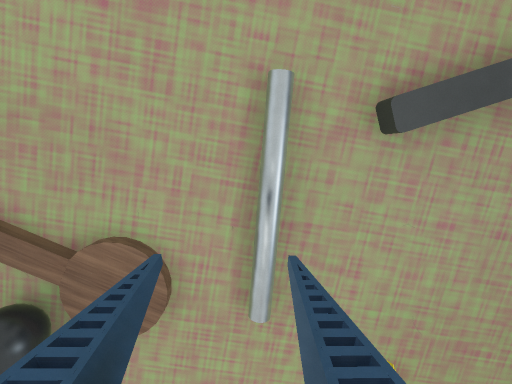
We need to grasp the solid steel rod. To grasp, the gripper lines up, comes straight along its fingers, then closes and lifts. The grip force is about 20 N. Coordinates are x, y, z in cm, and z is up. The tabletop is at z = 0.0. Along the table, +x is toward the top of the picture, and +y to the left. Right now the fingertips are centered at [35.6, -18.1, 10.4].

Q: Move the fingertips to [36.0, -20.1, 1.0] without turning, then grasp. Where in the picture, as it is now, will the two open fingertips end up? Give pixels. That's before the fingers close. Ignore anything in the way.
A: [225, 205] and [295, 206]

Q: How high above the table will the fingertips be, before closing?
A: 1.0 cm

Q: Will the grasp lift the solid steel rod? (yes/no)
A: yes

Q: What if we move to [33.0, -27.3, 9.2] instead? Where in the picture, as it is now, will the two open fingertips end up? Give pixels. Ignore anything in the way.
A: [345, 292] and [451, 292]

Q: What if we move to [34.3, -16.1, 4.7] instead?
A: [161, 241] and [246, 242]

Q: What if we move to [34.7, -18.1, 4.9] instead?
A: [189, 237] and [275, 238]

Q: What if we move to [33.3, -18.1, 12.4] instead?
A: [149, 334] and [294, 334]
